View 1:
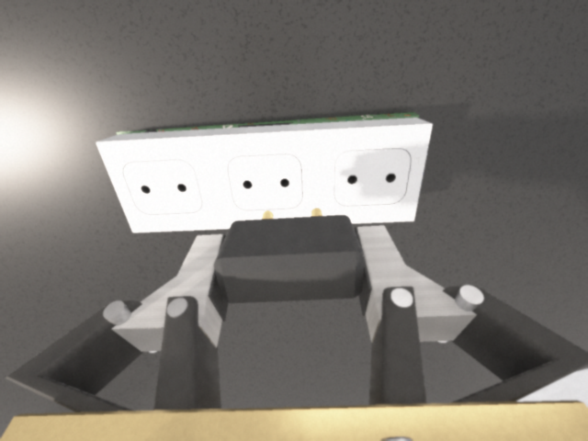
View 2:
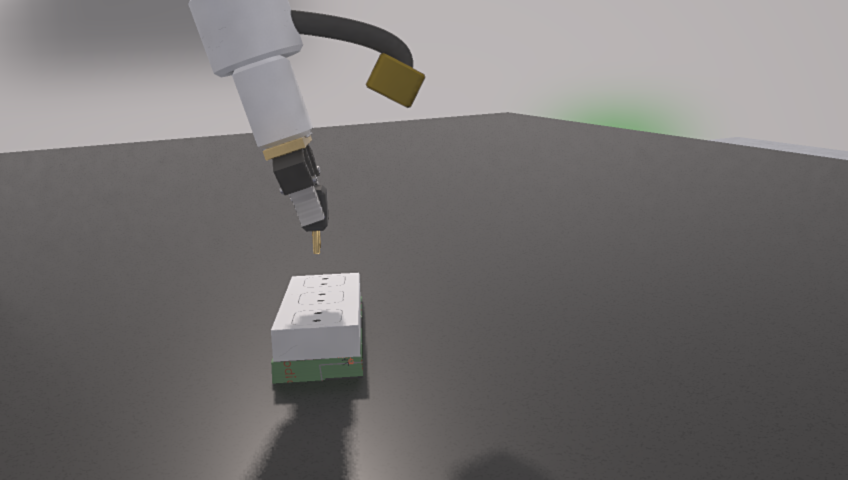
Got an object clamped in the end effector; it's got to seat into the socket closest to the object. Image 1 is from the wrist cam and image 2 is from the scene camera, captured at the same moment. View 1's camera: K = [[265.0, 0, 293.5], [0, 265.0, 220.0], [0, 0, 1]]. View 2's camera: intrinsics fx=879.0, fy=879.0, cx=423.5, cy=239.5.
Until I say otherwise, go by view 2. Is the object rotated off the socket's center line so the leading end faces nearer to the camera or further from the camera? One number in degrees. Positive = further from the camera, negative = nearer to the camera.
0
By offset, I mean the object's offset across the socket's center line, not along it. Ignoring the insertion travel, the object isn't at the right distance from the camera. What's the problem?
It's too close to the camera.
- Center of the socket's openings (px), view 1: [266, 183]
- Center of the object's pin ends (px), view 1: [292, 213]
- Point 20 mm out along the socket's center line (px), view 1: [261, 200]
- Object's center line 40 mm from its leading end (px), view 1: [289, 284]
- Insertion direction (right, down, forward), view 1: [0.01, -0.49, 0.87]
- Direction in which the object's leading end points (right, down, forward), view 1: [0.01, -0.49, 0.87]
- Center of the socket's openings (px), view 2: [321, 297]
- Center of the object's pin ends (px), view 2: [317, 251]
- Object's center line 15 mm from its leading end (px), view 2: [315, 227]
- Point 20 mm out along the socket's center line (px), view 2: [319, 267]
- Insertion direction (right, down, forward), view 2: [0.04, 0.99, 0.16]
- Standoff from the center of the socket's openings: 0.0337 m
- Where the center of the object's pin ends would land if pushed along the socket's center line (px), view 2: [320, 302]
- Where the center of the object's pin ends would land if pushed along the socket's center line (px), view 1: [293, 182]
